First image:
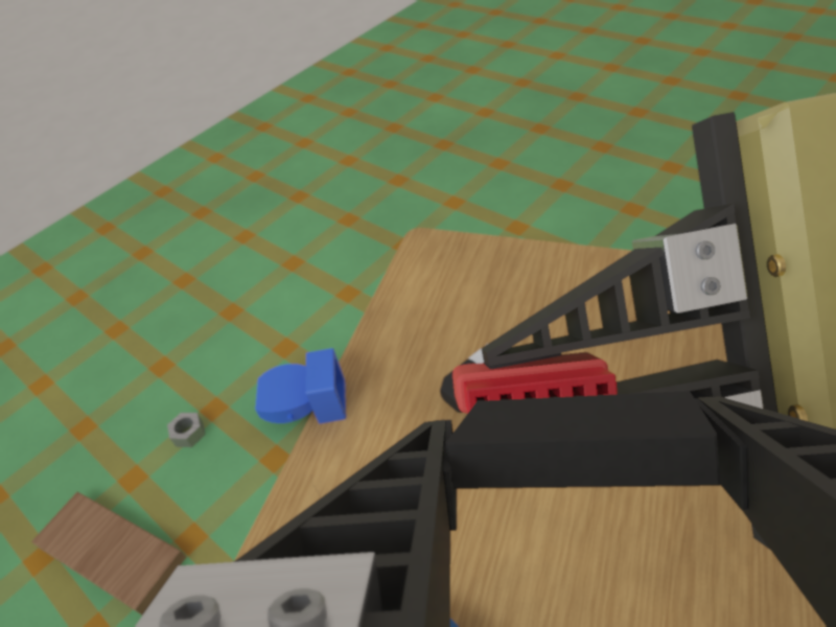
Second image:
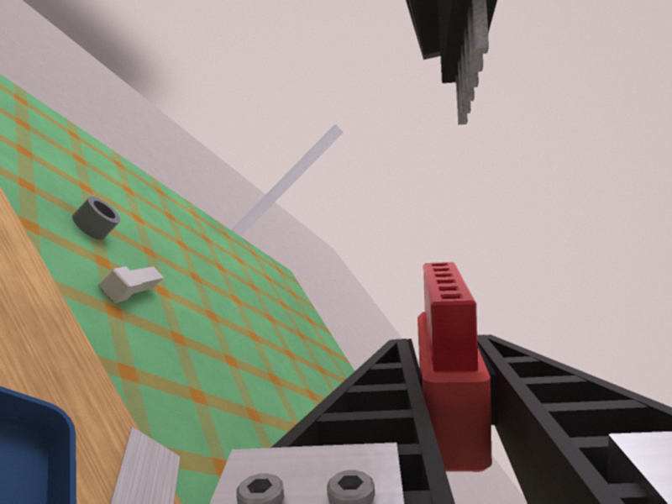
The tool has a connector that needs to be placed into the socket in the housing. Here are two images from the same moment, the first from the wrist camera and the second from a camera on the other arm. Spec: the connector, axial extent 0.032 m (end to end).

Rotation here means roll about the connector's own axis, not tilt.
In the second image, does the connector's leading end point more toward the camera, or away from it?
toward

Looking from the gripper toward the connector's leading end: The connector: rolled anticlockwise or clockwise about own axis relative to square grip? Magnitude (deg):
0.1° anticlockwise

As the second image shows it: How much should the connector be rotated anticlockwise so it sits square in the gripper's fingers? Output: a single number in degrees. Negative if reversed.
0.1
